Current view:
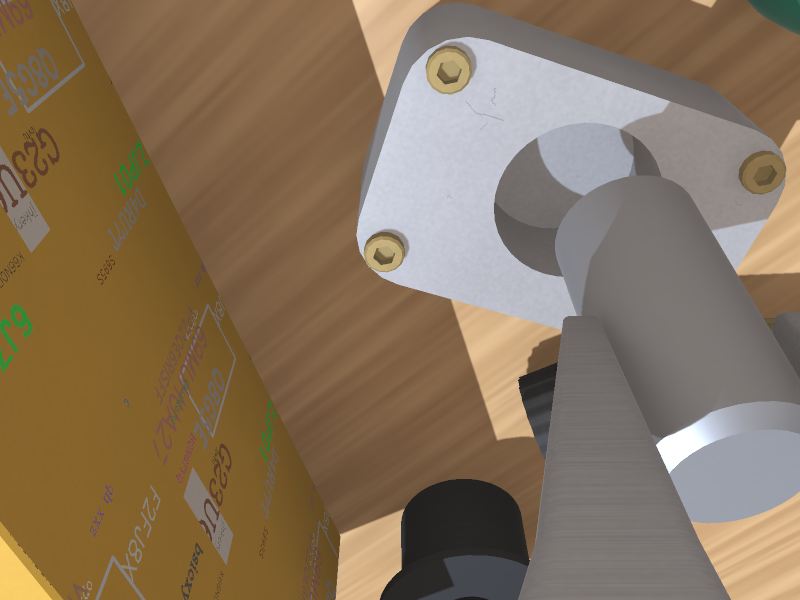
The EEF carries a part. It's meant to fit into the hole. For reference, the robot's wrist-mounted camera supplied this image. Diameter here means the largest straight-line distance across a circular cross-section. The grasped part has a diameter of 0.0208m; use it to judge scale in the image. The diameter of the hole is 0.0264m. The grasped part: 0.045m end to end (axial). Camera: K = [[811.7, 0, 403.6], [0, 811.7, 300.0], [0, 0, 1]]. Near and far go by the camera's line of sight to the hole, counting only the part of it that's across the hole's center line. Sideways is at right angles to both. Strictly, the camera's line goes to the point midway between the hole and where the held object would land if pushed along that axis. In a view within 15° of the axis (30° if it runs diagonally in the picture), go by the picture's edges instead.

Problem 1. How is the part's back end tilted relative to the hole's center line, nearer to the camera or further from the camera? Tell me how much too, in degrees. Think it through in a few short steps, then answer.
Tip at (621, 227)
30 mm back along its center line: (692, 377)
If it were straight, that would be at (683, 341)
The difference has a component of 40.0 px further from the camera
At about 6.62 px/mm, that's 40.0 / 6.62 = 6.0 mm
Its back end leans asin(6.0 / 30) = 12° that way, so its tip points nearer to the camera
So: Further, 12°
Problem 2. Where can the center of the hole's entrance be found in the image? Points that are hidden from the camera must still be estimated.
(577, 204)
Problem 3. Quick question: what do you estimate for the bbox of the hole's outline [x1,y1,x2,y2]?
[493, 123, 662, 276]
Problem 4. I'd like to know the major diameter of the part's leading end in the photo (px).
118 px
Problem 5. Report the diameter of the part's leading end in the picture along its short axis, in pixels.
84 px
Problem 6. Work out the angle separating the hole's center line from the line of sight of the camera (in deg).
27°
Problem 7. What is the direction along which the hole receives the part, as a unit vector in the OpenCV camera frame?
[-0.01, -0.52, 0.85]
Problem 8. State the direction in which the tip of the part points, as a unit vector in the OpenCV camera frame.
[-0.08, -0.67, 0.74]
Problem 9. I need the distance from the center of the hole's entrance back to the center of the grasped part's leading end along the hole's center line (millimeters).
8.8 mm
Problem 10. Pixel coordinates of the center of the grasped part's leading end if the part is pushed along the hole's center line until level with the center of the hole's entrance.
(608, 202)
